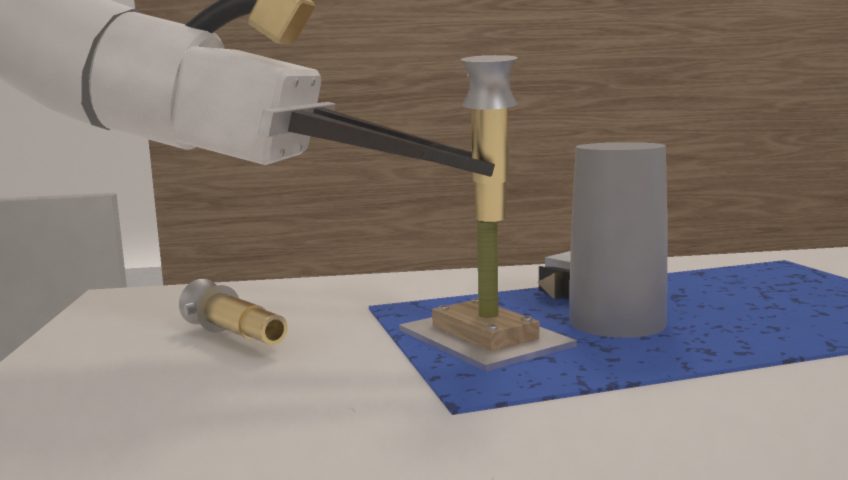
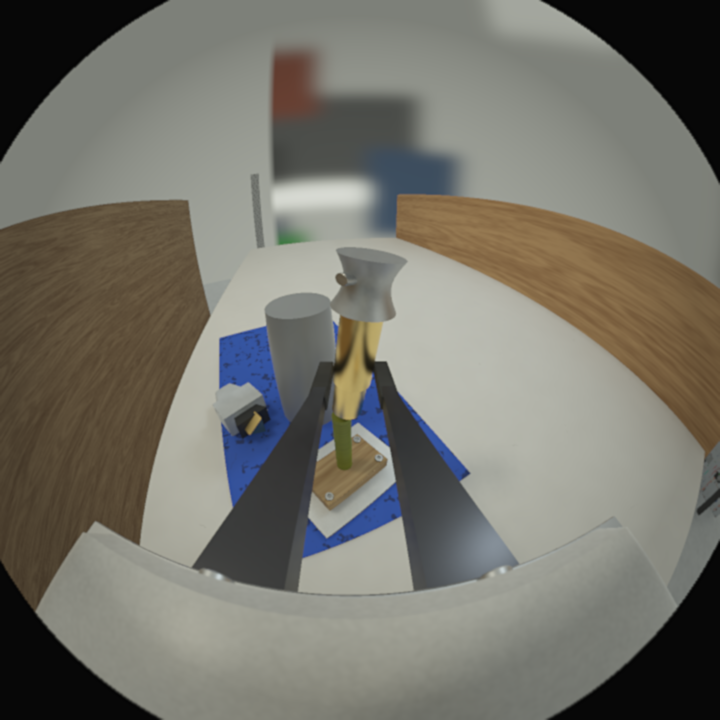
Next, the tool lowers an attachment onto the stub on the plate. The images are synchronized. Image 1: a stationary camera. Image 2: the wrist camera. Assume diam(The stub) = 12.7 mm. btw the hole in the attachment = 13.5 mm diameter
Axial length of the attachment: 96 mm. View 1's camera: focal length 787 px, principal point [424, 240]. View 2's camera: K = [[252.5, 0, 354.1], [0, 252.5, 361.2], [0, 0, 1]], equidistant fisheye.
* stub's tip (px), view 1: [486, 221]
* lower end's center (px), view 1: [491, 217]
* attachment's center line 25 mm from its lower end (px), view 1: [490, 177]
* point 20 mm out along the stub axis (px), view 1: [486, 189]
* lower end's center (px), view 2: [346, 408]
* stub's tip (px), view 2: [341, 415]
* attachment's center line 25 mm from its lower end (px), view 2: [351, 378]
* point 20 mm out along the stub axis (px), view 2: [340, 392]
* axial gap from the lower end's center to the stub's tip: 3 mm
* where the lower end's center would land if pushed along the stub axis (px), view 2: [347, 411]
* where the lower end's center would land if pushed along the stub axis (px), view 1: [491, 222]
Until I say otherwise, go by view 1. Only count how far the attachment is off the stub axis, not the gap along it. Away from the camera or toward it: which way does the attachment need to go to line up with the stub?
away
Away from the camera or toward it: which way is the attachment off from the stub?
toward
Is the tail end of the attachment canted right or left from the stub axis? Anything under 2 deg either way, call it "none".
none
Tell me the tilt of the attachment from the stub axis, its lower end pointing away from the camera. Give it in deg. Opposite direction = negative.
8
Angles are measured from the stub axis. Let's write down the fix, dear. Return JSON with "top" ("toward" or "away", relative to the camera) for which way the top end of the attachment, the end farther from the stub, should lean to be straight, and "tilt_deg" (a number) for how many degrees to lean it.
{"top": "away", "tilt_deg": 8}
